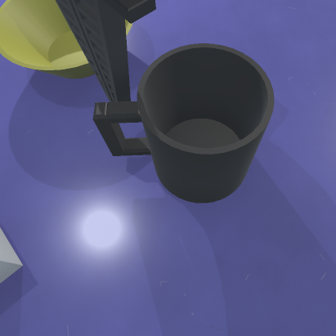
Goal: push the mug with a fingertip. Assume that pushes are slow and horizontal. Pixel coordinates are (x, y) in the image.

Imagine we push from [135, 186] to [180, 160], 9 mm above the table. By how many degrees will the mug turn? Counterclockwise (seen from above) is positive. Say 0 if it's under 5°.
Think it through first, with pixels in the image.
In the image, it goes mostly right.
The center of mass is at [194, 135]. Projected to the push's height, it's at [193, 152].
The push's line passes through the center of mass.
Pushing right, through the center of mass, slides it with almost no turn.
Answer: 0
